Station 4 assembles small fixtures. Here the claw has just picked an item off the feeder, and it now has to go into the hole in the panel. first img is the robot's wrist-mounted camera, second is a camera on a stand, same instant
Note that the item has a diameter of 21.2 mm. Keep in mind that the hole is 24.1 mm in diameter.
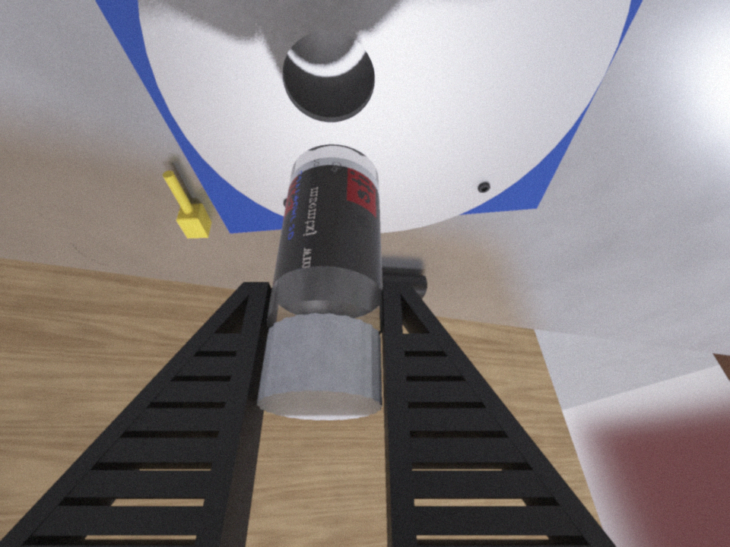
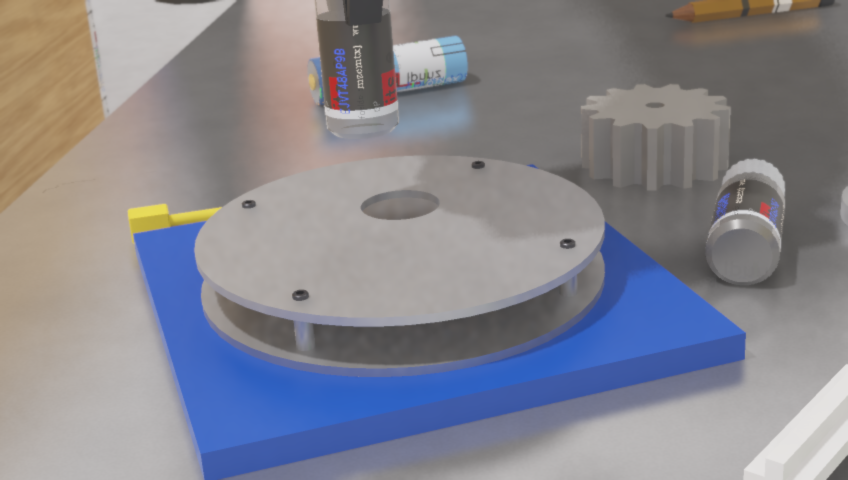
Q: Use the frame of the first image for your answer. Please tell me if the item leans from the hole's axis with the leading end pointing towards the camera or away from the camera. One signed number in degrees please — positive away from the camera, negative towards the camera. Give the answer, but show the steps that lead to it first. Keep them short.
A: If it were straight, the item would be seen about 42° from end-on
It's seen about 42° from end-on
Its rear end leans 42 - 42 = 0°
Answer: 0

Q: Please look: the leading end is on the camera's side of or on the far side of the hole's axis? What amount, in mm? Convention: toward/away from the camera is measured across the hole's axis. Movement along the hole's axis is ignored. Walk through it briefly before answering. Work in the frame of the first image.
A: The first image: leading end at x=335, y=175, hole at x=329, y=81
The second image: leading end at x=363, y=131, hole at x=400, y=204
Let g be the gap along the axis, d the offset away from the first image's camera, and s the offset to the right in the first image
s ≈ 1.0 mm
In the first image it looks 20.3 mm out along the axis: 0.48 g + 0.87 d - 0.01 s = 20.3
In the second image it looks 22.3 mm out along the axis: 0.93 g - 0.06 d - 0.36 s = 22.3
Solving: g = 25.0 mm, d = 9.6 mm
Answer: 9.6 mm to the far side

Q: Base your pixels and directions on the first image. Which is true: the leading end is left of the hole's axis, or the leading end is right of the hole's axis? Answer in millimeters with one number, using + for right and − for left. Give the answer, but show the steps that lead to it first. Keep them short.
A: Leading end at x=335, y=175, hole at x=329, y=81
Gap along the axis ≈ 25.0 mm
Pushed straight in, it lands at x=334, y=114
Its miss has a component of 3.9 px right
Scale that way ≈ 3.68 px/mm
Offset = 3.9 / 3.68 = 1.1 mm
Answer: 1.1

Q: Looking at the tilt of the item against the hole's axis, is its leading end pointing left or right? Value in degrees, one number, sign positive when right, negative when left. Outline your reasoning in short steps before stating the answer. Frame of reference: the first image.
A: Leading end at x=335, y=175
50 mm back along its center line: x=322, y=377
If it were straight, that would be at x=341, y=377
The difference has a component of 18.5 px left
At about 5.9 px/mm, that's 18.5 / 5.9 = 3.1 mm
Its rear end leans asin(3.1 / 50) = 4° that way, so its leading end points right
Answer: 4
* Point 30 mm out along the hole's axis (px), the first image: x=330, y=157
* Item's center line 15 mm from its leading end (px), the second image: x=359, y=80
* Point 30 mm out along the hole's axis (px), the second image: x=393, y=109
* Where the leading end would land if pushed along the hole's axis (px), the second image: x=370, y=210
